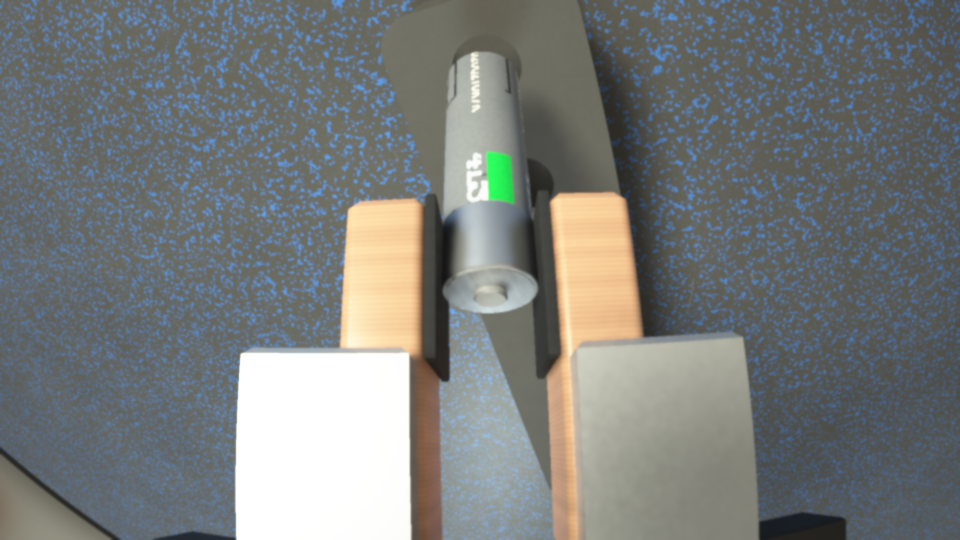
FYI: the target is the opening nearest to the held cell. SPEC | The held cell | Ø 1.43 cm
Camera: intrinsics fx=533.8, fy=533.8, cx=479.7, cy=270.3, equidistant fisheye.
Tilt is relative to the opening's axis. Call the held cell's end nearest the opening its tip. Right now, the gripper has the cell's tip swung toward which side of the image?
Left
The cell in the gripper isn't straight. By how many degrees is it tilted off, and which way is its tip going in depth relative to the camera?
19°, tip toward the camera
